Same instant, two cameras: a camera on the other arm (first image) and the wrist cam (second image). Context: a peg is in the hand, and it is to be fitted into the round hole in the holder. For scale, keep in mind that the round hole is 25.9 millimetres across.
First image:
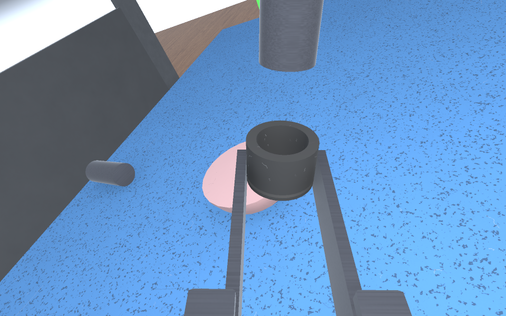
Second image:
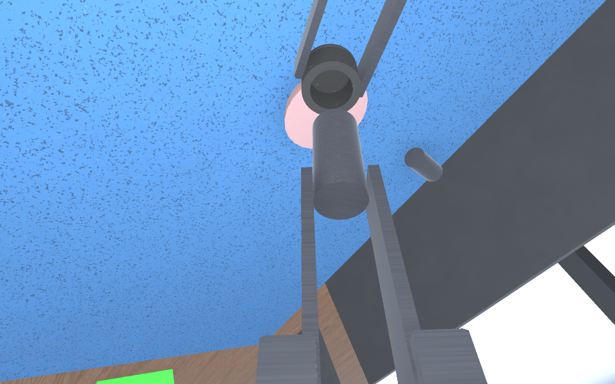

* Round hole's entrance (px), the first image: [282, 139]
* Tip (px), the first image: [287, 61]
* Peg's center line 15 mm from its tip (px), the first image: [289, 23]
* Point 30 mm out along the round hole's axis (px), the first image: [286, 81]
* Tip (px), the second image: [334, 128]
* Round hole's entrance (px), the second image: [331, 90]
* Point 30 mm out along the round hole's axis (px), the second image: [334, 117]
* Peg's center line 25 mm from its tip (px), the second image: [337, 159]
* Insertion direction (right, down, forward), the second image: [-0.02, -0.69, 0.72]
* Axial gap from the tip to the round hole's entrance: 38.3 mm
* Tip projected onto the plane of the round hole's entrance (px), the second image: [330, 92]
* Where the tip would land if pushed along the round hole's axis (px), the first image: [282, 137]
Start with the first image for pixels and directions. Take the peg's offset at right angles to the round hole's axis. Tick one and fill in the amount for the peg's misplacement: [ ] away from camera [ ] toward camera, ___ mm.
Away from camera, 1.4 mm
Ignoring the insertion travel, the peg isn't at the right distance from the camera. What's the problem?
It's too far from the camera.
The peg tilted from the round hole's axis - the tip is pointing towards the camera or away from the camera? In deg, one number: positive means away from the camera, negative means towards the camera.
-2
